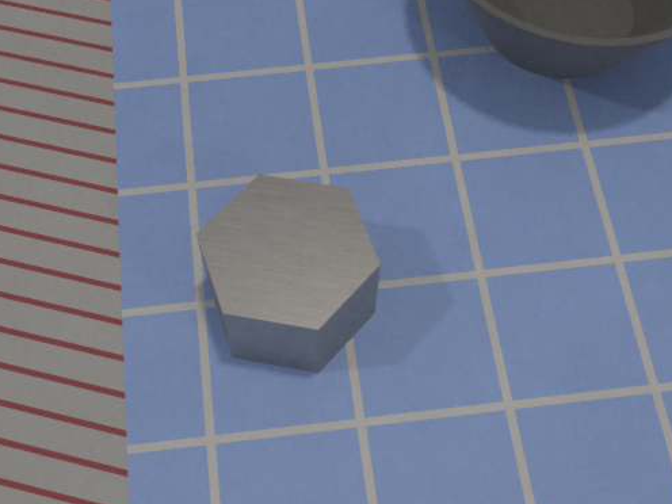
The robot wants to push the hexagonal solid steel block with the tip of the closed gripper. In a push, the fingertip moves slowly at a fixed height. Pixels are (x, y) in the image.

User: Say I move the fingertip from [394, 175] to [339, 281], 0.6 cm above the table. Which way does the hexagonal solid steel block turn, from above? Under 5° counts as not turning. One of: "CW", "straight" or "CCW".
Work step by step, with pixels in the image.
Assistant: In the image, it goes mostly down.
The center of mass is at [289, 274]. Projected to the push's height, it's at [290, 291].
The push's line passes right of the center of mass.
Pushing down, right of the center of mass, turns it clockwise.
Answer: CW
